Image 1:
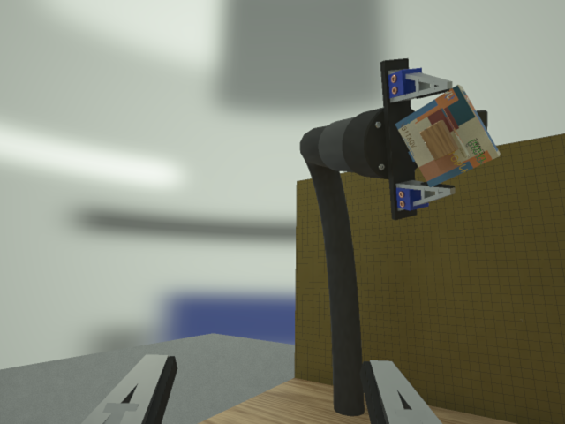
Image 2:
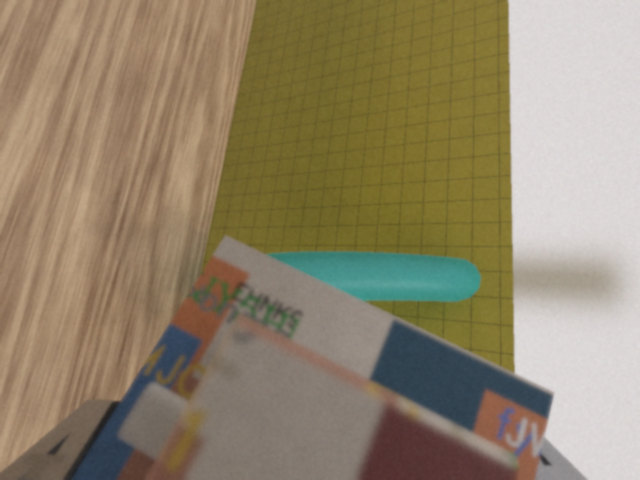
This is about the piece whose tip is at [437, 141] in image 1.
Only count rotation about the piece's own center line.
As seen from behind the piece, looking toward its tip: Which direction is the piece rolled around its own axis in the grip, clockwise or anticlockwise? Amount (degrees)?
Clockwise, 24°

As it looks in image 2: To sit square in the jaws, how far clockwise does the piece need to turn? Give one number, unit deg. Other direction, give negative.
-24

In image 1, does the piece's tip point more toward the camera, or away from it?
Toward
